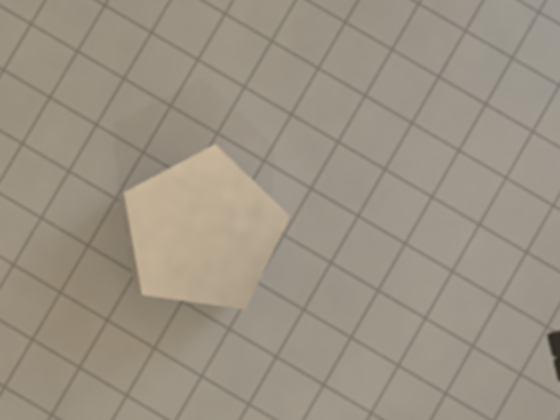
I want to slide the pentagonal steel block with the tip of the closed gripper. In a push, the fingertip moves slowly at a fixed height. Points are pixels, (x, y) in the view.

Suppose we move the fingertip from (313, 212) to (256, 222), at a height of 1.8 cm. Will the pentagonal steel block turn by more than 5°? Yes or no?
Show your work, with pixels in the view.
In the view, it goes mostly left.
The center of mass is at (197, 233).
The push's line passes through the center of mass.
Pushing left, through the center of mass, slides it with almost no turn.
Answer: No
